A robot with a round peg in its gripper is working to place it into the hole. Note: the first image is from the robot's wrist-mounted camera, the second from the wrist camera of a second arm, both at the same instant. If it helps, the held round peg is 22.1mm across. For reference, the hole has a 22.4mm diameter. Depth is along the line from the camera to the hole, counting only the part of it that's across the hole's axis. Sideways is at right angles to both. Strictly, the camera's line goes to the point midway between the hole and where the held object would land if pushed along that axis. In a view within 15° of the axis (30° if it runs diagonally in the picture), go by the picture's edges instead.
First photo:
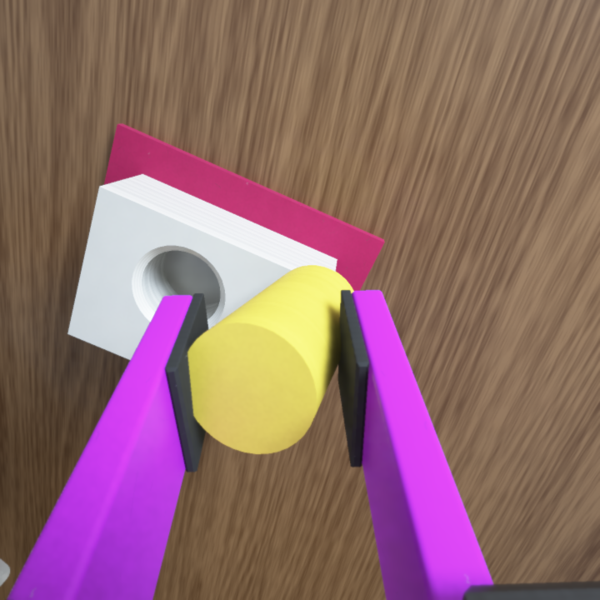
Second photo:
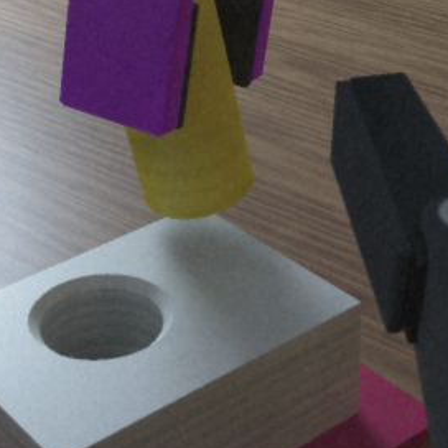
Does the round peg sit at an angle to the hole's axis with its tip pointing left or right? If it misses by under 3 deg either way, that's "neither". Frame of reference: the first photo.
right
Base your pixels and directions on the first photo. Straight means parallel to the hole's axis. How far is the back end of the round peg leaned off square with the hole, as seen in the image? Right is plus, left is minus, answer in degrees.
-11°
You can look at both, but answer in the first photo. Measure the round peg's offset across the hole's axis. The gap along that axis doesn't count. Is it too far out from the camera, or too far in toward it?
Too far in toward the camera, 19.7 mm.
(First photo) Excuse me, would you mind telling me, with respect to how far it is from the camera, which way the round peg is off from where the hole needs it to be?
Too near the camera
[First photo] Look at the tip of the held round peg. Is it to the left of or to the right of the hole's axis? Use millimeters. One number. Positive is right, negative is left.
31.8
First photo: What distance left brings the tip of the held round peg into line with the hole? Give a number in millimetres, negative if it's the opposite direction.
31.8
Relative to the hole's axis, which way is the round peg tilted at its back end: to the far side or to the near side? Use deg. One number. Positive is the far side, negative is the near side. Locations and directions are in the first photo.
-1
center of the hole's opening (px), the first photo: (178, 292)
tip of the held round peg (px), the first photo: (313, 309)
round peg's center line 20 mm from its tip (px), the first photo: (291, 336)
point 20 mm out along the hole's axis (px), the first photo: (146, 324)
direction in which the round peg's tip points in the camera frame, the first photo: [0.26, -0.26, 0.93]
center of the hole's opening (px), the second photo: (100, 314)
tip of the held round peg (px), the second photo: (199, 186)
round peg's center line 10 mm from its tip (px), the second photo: (188, 144)
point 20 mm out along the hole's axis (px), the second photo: (92, 218)
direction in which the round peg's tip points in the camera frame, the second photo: [0.25, 0.84, 0.48]
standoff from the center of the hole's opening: 7.0 mm
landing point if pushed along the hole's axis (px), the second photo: (200, 216)
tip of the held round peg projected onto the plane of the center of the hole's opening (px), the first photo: (316, 298)
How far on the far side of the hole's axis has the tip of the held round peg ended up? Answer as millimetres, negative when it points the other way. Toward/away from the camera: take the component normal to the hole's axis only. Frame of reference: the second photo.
31.7
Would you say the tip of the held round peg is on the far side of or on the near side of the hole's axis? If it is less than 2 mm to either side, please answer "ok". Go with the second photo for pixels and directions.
far side
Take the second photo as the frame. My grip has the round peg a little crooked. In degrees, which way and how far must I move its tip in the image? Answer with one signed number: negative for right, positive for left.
10°
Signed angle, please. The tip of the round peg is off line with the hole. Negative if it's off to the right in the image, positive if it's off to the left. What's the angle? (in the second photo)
-10°
